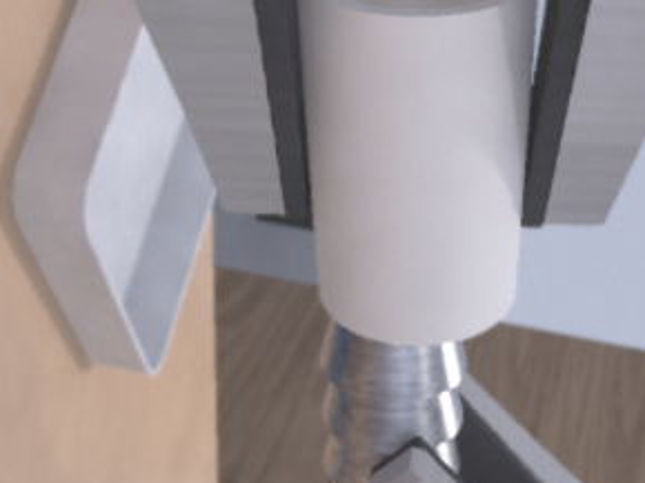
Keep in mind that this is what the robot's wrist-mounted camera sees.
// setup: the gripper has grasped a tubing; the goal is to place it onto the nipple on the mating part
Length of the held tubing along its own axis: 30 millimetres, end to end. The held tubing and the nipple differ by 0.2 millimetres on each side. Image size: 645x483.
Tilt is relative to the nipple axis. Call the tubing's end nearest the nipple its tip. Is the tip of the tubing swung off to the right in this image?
Yes.
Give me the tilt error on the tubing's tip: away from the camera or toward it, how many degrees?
Away from the camera, 4.4°
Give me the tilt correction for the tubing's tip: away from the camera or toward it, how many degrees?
Toward the camera, 4.4°
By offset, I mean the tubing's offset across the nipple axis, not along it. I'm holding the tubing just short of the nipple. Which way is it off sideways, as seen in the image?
Right.
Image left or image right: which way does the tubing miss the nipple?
Image right
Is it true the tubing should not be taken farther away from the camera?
No
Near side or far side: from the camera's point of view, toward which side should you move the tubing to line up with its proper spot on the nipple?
Far side
